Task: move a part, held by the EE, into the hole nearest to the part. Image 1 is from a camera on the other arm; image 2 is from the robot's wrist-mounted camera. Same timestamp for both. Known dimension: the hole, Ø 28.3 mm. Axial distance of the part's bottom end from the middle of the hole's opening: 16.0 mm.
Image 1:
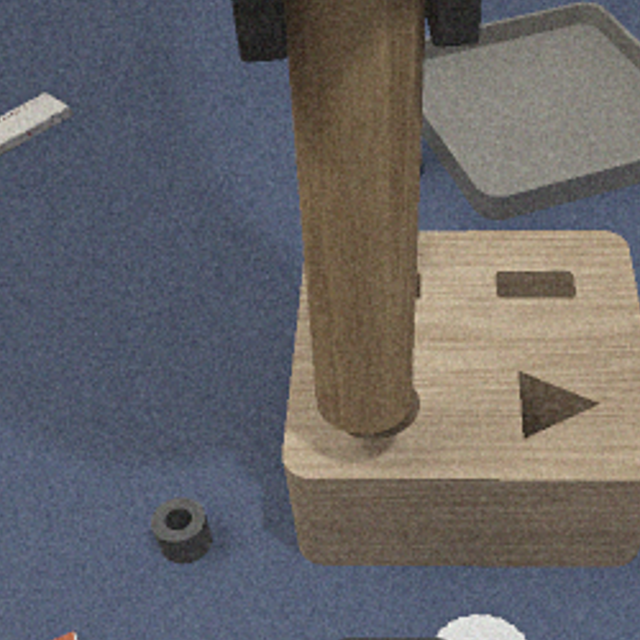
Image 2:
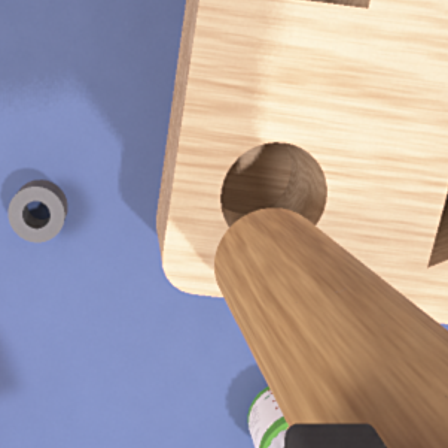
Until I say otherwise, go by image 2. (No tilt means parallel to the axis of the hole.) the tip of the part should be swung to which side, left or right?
right

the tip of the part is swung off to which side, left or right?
left

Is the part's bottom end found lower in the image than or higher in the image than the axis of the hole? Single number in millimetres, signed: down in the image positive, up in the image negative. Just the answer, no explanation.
13.2

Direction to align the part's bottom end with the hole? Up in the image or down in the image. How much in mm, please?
13.2 mm up
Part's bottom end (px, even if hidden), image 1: (364, 402)
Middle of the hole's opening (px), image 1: (374, 404)
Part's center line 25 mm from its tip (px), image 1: (362, 339)
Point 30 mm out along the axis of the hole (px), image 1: (370, 334)
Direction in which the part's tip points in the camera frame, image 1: [0.00, 0.61, 0.79]
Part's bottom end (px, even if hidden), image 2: (268, 261)
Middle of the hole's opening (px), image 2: (273, 196)
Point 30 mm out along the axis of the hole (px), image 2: (298, 221)
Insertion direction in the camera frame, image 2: [0.00, -0.33, 0.94]
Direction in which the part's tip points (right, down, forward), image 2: [-0.03, -0.32, 0.95]
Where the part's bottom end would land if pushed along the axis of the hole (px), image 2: (257, 245)
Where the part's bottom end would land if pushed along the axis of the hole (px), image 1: (366, 437)
